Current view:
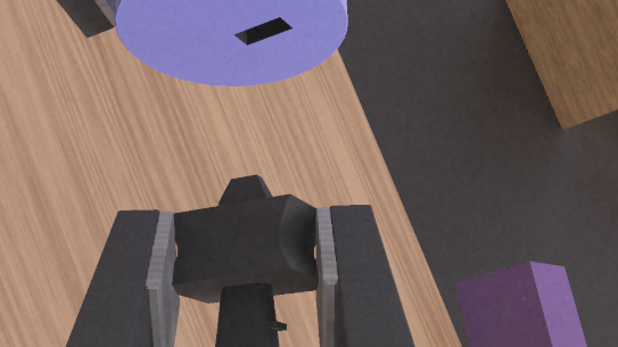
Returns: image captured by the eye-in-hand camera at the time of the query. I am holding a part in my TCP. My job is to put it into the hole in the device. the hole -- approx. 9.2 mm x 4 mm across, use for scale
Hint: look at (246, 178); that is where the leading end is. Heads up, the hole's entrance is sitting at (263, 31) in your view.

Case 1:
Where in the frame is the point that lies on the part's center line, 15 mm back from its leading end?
(246, 276)
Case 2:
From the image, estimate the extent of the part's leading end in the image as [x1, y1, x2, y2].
[230, 174, 261, 181]
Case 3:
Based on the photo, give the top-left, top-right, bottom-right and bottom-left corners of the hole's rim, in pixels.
(233, 34), (279, 16), (293, 28), (247, 45)
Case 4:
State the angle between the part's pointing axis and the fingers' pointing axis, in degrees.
43
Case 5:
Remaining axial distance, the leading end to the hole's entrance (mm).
25.7 mm
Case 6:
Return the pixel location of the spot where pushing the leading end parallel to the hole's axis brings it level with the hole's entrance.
(246, 38)
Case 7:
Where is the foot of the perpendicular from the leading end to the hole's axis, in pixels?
(265, 172)
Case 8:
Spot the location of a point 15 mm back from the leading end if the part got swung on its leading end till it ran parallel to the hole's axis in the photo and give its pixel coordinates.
(246, 272)
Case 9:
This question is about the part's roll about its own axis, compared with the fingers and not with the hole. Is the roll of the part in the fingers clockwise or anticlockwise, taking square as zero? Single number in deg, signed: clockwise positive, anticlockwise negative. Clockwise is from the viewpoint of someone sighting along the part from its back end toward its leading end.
-27
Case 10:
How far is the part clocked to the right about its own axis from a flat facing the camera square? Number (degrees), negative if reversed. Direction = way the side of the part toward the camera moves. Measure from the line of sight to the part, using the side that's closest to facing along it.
-29
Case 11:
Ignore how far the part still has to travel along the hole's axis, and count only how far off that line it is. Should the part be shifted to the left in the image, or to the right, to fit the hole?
It should be shifted to the right.
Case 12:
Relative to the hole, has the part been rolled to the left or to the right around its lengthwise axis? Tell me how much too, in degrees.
6 degrees right
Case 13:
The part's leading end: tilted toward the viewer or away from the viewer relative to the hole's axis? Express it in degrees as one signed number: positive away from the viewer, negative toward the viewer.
-7
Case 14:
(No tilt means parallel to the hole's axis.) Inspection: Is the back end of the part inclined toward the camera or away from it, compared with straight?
The back end is inclined 7° away from the camera.
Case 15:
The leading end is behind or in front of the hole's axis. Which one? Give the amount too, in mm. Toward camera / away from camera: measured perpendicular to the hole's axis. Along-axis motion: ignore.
2.0 mm behind
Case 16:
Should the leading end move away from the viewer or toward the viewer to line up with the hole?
Toward
